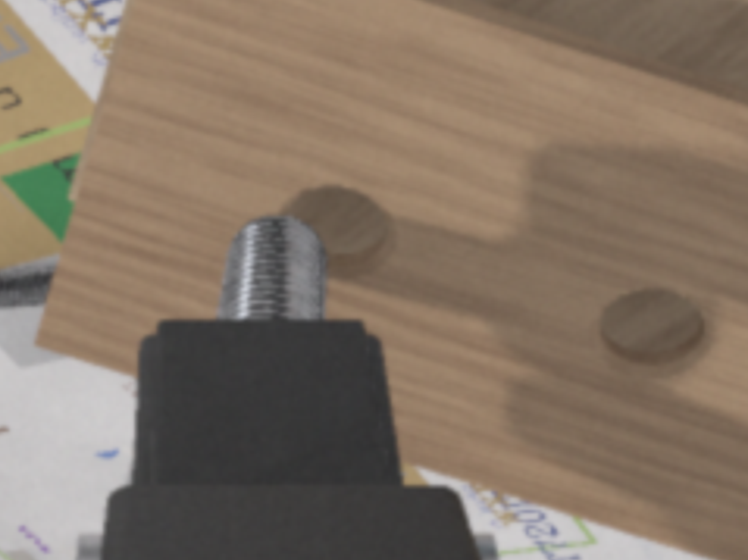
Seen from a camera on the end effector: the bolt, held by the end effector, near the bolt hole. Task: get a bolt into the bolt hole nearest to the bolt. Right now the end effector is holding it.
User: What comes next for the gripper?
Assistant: Swing the bolt's back end 2 degrees to the left and 14 degrees away from the viewer, pivoting on its tip. Move the bolt 6 mm to the right and 1 mm away from the viewer. Then push it straight in.
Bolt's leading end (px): (277, 256)
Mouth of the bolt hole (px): (335, 232)
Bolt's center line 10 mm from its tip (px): (273, 296)
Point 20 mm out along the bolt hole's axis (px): (319, 344)
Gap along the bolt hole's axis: 8 mm
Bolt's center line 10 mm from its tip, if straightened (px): (266, 313)
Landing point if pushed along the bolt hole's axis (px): (285, 216)
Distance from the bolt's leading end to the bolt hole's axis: 6 mm
